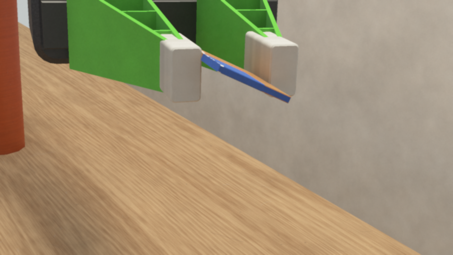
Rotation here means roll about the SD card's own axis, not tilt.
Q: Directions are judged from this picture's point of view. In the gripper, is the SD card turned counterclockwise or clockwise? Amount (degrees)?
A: Clockwise, 25 degrees
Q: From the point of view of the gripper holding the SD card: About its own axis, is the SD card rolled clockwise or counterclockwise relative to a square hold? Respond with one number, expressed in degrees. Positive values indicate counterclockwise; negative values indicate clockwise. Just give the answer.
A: +25
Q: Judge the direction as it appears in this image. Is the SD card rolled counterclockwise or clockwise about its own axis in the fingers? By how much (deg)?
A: Clockwise, 25 degrees
